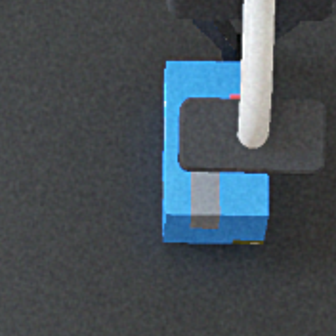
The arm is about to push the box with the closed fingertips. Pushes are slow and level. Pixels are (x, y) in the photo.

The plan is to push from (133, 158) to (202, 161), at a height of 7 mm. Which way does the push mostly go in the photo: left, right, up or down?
right

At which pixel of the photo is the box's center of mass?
(214, 152)

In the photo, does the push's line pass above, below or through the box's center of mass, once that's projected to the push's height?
Through it

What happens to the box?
It slides along with almost no turn.
